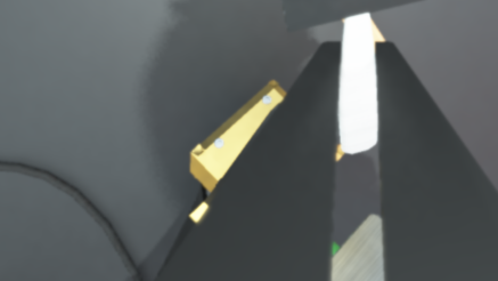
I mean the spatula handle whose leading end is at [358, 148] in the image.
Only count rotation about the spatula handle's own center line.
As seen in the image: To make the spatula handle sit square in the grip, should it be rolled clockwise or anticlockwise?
Clockwise
